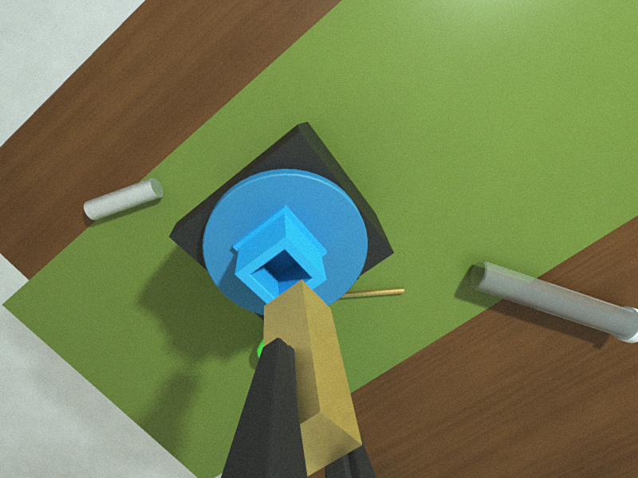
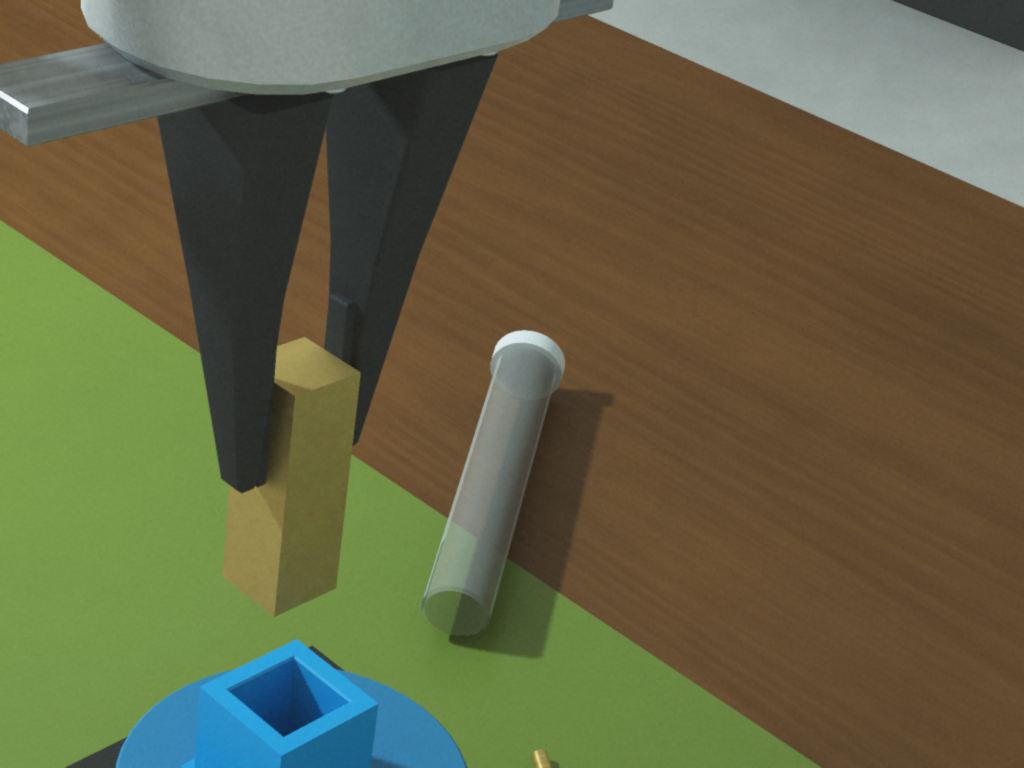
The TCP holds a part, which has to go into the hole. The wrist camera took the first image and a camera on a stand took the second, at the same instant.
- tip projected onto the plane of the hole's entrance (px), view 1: (294, 268)
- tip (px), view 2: (279, 582)
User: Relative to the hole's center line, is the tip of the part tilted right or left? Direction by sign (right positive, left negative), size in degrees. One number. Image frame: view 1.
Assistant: -1
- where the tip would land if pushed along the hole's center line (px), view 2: (270, 678)
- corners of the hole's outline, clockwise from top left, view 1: (250, 275), (284, 250), (312, 278), (278, 302)
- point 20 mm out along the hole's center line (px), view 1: (282, 308)
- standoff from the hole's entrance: 25 mm
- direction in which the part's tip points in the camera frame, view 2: [-0.14, 0.86, 0.49]
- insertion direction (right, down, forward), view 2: [-0.13, 0.85, 0.50]
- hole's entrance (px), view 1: (281, 277)
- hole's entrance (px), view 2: (289, 695)
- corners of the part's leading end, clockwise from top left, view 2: (222, 576), (284, 550), (336, 588), (274, 617)
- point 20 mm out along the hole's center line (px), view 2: (296, 617)
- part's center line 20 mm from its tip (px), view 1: (302, 349)
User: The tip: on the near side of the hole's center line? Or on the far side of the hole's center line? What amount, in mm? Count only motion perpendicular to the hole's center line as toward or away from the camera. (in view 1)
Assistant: near side, 3 mm
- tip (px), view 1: (297, 307)
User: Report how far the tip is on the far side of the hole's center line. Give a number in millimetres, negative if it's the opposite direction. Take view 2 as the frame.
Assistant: 5
